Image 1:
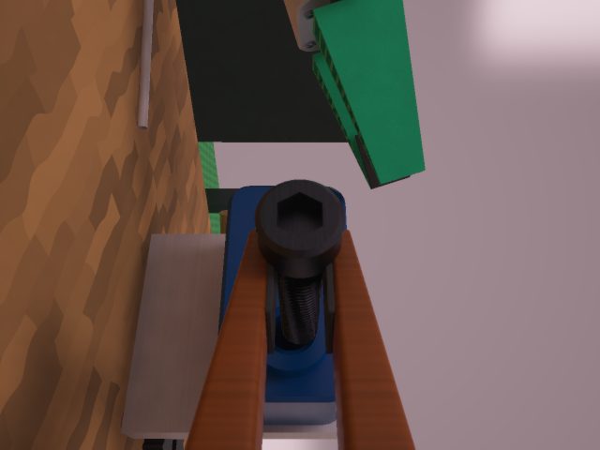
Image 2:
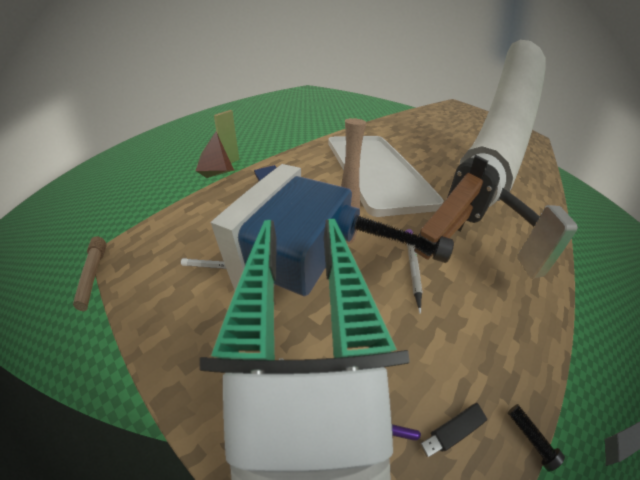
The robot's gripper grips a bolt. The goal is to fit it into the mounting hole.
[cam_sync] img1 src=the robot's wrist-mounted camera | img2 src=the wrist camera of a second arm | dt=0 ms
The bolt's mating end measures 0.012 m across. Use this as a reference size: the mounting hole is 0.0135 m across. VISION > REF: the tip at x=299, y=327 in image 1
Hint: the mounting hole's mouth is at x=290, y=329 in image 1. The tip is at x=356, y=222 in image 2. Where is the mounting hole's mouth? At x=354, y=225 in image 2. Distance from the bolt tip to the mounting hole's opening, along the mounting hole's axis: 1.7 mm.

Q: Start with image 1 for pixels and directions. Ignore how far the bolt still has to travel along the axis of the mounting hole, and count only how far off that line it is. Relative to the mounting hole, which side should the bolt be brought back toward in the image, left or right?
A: Left
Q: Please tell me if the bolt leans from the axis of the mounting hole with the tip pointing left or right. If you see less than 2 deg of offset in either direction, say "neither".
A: neither
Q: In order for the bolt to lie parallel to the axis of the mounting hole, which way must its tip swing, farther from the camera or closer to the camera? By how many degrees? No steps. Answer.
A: 1 deg closer
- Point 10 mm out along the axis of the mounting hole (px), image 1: x=289, y=319
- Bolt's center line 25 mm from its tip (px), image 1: x=299, y=300
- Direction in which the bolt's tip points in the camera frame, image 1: [0.00, 0.48, 0.88]
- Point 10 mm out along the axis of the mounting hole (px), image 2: x=366, y=228
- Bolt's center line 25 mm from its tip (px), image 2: x=387, y=231
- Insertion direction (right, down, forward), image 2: [-0.90, -0.30, 0.31]
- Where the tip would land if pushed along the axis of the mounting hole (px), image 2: x=354, y=221
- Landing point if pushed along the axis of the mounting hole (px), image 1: x=299, y=329
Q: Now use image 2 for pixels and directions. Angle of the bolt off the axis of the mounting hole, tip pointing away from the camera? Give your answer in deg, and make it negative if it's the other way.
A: -1
